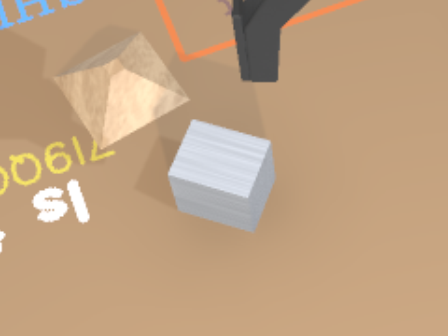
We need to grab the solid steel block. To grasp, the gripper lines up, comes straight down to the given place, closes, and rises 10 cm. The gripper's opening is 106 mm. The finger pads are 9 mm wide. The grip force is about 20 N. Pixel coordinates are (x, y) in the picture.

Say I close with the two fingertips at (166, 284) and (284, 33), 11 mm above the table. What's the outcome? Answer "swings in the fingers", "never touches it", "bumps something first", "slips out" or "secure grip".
secure grip
